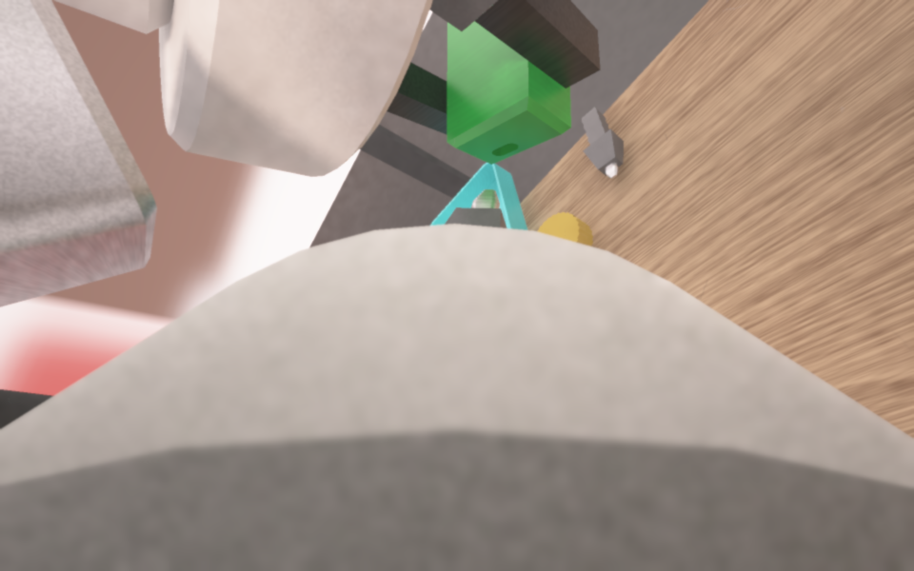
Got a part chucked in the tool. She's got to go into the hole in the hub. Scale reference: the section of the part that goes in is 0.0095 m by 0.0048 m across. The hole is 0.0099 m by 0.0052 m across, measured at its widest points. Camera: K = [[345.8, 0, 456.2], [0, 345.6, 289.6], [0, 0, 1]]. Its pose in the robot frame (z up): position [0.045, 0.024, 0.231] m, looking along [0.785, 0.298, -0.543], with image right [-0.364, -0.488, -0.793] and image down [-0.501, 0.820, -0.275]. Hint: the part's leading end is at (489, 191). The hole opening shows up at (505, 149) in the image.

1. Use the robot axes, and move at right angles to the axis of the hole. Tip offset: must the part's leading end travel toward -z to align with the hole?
Yes
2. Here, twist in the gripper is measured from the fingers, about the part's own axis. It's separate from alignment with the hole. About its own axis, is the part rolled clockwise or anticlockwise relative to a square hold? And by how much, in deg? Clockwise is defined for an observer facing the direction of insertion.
19 deg anticlockwise
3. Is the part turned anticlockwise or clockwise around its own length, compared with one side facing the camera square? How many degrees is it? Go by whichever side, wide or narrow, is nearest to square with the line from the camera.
23 deg anticlockwise
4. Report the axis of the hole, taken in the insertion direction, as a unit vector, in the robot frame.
[0.57, -0.79, 0.22]
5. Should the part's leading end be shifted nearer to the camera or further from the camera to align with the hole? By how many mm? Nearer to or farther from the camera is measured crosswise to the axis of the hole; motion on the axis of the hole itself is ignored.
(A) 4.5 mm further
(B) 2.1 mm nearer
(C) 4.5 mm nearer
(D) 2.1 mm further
C
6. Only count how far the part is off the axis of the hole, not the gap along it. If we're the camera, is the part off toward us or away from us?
away from us
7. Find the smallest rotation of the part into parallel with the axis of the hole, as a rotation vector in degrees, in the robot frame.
[-17, -13, -4]
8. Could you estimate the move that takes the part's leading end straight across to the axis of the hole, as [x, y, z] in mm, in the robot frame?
[-5.5, -4.2, -0.9]
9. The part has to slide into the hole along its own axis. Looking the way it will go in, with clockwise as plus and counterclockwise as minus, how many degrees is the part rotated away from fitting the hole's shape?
+26°
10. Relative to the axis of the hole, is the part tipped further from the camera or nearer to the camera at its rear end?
Nearer
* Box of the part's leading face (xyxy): [483, 189, 495, 193]
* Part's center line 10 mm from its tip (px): (483, 215)
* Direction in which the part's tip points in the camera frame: [0.25, -0.90, 0.35]
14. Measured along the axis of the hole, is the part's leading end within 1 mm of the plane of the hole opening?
No
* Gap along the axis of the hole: 12.4 mm
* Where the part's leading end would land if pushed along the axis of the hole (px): (489, 157)
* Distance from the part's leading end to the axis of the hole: 7.0 mm
